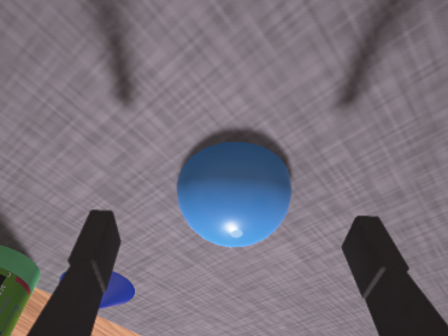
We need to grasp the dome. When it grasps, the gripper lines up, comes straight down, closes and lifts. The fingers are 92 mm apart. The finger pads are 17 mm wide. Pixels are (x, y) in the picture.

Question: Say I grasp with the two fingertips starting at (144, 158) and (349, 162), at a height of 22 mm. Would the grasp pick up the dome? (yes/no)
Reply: no
